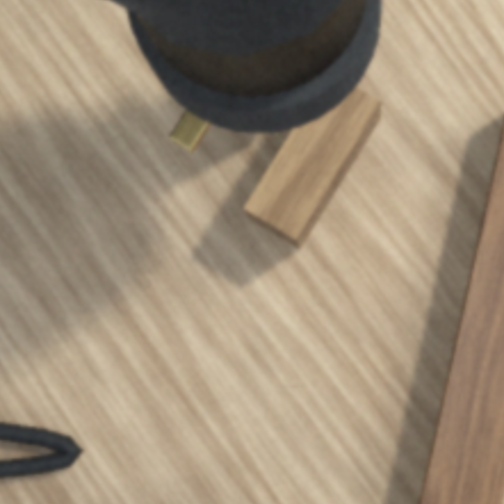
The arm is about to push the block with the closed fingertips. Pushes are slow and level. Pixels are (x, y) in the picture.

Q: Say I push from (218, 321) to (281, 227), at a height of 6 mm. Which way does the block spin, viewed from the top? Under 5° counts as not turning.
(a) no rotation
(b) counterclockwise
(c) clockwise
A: a
